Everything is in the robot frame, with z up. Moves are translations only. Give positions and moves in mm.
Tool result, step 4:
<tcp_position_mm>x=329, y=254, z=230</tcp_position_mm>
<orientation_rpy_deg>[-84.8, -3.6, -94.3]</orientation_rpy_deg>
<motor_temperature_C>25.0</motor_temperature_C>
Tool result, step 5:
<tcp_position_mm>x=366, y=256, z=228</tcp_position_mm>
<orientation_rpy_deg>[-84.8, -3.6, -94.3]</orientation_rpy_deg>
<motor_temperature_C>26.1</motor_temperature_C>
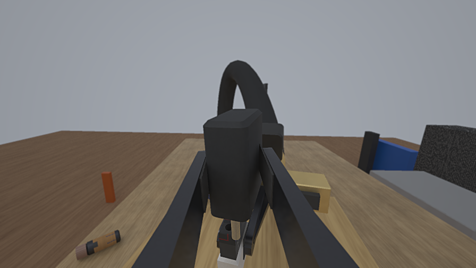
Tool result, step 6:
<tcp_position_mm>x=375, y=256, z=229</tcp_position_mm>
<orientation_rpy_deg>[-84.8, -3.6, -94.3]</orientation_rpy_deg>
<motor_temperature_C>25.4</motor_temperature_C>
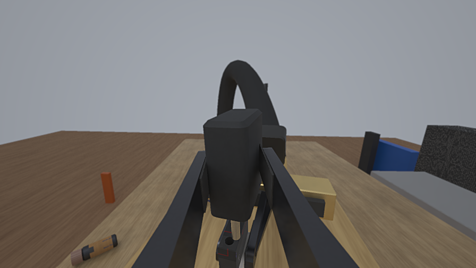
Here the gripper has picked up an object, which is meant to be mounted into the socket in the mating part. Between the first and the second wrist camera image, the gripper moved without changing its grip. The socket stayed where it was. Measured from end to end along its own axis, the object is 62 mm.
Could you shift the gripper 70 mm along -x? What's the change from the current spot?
x=-70, y=0, z=0
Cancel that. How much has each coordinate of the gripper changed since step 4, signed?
x=46, y=2, z=-1
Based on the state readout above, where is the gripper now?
x=375, y=256, z=229
